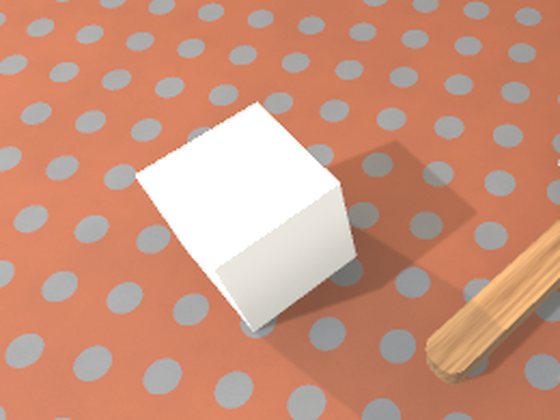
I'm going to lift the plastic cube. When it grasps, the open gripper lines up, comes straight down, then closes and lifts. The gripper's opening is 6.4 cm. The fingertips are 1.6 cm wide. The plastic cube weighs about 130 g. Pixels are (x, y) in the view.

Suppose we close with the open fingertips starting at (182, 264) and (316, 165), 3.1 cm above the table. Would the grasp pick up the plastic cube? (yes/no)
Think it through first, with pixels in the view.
Way in: clear.
The fingers overlap it by 2.1 cm from their tips.
Width at the pads: 5.2 cm
Once gripped, the pads press on it head-on.
Weight: about 130 g
Center of mass: (255, 219), 0.0 cm horizontally from the middle of where it's gripped
The pads can hold that.
Answer: yes
